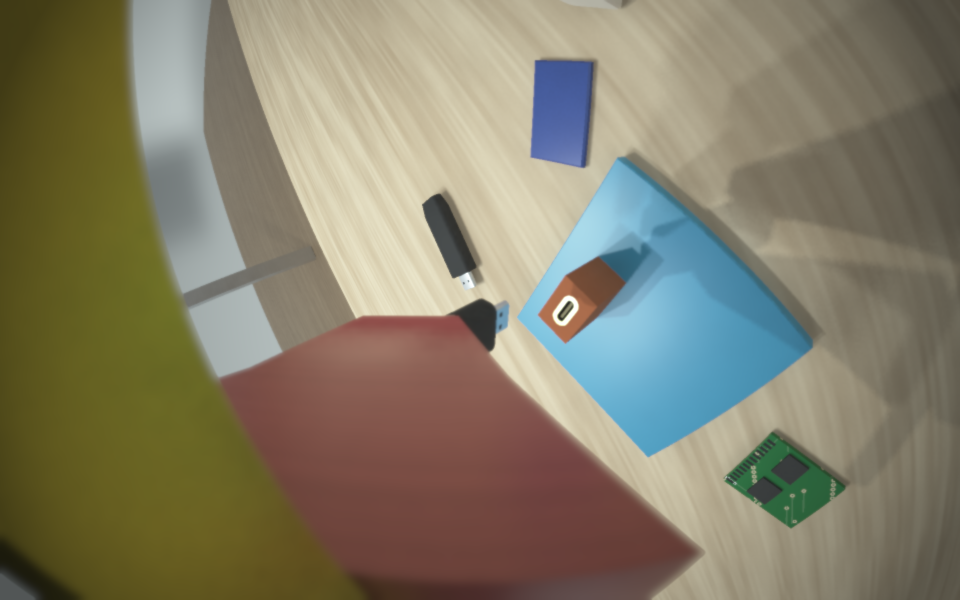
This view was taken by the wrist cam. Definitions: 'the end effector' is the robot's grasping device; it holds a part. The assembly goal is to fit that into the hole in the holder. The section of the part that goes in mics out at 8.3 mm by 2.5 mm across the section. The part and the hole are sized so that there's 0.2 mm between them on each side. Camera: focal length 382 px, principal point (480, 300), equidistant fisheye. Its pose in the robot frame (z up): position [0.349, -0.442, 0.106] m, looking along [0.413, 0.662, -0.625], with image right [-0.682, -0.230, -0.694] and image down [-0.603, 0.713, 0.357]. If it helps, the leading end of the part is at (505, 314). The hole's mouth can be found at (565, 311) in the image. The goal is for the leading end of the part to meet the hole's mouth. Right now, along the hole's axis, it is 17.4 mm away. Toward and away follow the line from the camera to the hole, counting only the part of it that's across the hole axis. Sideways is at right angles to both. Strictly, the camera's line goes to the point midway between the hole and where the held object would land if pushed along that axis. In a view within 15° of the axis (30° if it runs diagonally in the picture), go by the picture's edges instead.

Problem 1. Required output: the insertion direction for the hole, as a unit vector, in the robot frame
[0.00, 0.00, -1.00]
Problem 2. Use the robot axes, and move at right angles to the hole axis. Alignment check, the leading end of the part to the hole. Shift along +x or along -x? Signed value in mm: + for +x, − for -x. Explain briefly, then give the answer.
Move down in the image ≈ 8.0 mm, along [-0.91, 0.41, 0.00]
Move farther from the camera ≈ -2.4 mm, along [0.41, 0.91, 0.00]
x: 8.0 × -0.91 + -2.4 × 0.41 = -8.3 mm
Final answer: -8.3
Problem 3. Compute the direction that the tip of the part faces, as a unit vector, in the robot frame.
[0.00, 0.03, -1.00]
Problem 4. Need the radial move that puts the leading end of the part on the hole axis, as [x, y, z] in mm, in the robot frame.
[-8.3, 1.1, 0.0]
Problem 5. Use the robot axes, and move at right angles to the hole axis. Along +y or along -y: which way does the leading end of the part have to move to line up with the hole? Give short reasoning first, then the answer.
Move down in the image ≈ 8.0 mm, along [-0.91, 0.41, 0.00]
Move farther from the camera ≈ -2.4 mm, along [0.41, 0.91, 0.00]
y: 8.0 × 0.41 + -2.4 × 0.91 = 1.1 mm
Final answer: +y
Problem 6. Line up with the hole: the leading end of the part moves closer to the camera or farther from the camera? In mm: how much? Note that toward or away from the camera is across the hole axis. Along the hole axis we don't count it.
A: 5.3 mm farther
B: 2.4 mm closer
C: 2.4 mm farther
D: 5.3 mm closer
B
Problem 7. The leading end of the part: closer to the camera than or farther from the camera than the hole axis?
farther
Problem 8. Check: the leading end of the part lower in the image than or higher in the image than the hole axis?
higher
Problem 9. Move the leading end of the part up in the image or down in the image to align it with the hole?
down
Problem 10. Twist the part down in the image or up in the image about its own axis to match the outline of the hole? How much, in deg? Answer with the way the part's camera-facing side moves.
26° down
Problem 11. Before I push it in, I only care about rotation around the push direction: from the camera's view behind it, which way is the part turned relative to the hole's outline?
Counterclockwise
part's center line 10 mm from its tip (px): (478, 329)
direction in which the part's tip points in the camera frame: [0.69, -0.34, 0.64]
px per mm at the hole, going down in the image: 3.5
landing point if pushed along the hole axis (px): (545, 290)
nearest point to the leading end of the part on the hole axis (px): (527, 337)
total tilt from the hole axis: 1°
